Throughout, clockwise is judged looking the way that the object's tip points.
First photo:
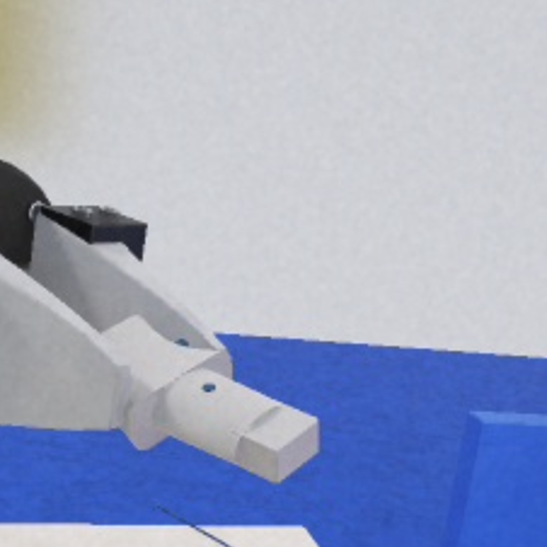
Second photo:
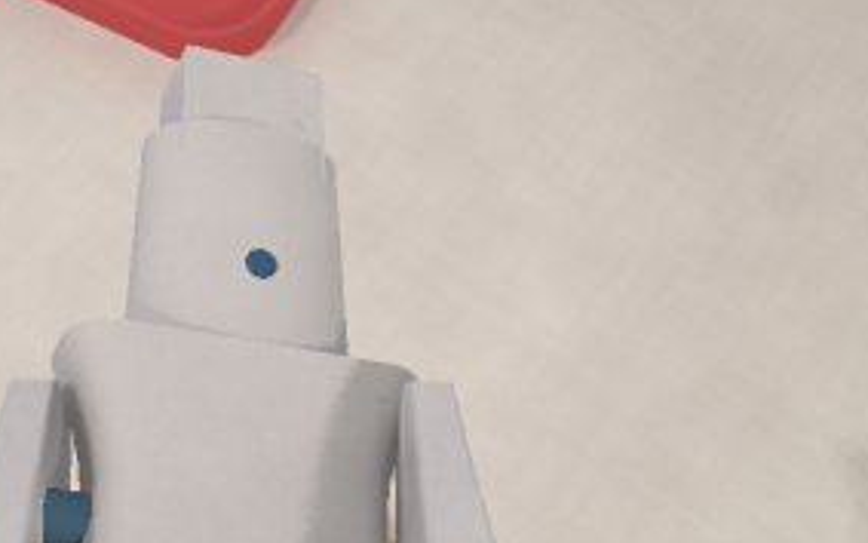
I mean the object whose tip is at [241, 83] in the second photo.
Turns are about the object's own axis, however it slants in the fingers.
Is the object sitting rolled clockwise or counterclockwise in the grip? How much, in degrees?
clockwise, 19°
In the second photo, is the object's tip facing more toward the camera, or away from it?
away
